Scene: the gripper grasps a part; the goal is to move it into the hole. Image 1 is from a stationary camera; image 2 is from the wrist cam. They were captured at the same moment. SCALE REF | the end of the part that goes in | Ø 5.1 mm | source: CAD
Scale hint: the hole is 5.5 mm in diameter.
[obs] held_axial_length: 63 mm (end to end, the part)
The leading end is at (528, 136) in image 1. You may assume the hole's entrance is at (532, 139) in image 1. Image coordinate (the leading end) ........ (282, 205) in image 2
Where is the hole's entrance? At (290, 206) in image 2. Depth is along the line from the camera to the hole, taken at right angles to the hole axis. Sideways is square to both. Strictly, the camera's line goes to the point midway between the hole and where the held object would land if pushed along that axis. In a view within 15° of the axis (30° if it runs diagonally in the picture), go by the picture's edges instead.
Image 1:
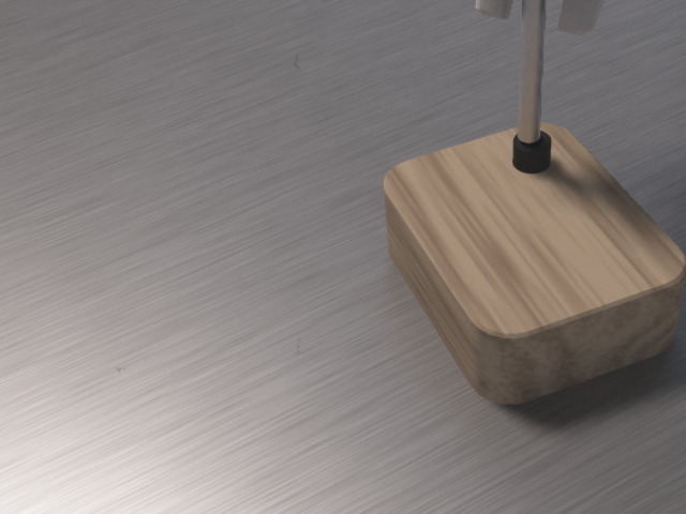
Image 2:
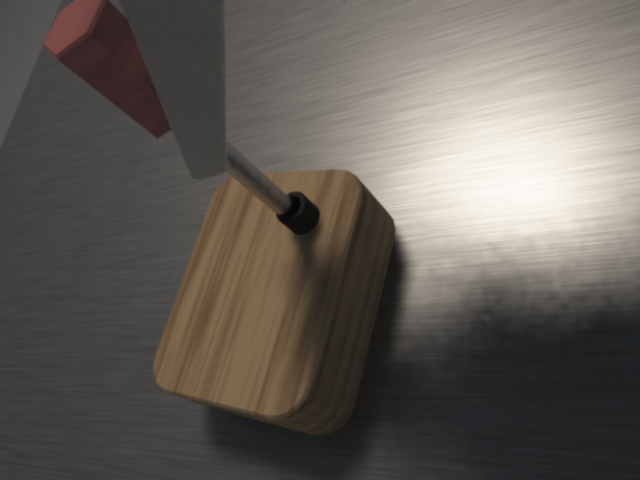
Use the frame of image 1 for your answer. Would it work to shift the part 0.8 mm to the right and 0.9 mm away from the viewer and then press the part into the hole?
Yes. It's already straight, so go ahead.

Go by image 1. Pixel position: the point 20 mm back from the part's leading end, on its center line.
(531, 62)

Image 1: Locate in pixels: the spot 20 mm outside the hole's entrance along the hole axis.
(535, 66)

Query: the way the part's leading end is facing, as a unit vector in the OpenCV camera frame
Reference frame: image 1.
[0.08, 0.73, 0.68]

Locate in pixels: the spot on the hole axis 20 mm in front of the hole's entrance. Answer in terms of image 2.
(241, 163)

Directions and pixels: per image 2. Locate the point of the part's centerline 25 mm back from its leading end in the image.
(218, 149)

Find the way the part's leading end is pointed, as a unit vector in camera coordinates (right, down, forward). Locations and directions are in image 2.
[0.49, 0.42, 0.77]

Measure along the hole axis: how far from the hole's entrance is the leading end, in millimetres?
1.5 mm

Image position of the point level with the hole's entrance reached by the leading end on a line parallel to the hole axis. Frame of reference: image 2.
(285, 207)

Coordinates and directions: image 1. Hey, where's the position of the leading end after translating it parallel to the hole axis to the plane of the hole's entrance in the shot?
(528, 141)

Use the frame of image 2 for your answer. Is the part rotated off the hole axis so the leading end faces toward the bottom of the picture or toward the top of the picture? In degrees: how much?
0°
